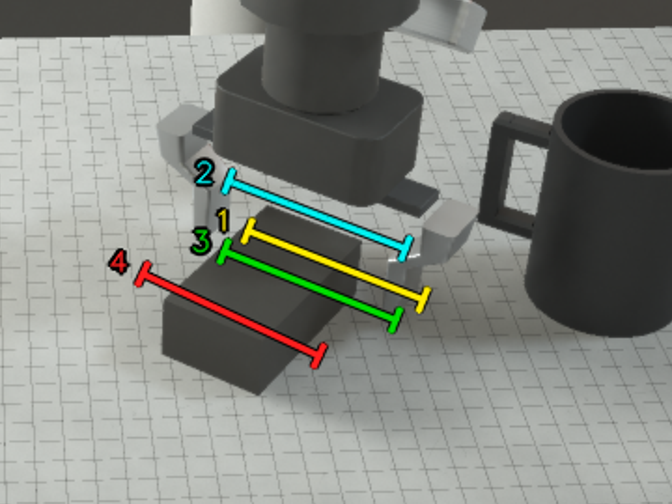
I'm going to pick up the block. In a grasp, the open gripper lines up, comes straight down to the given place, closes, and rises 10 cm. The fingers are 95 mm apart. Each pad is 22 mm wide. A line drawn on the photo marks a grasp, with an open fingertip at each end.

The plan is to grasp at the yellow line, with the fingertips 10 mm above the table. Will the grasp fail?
No.
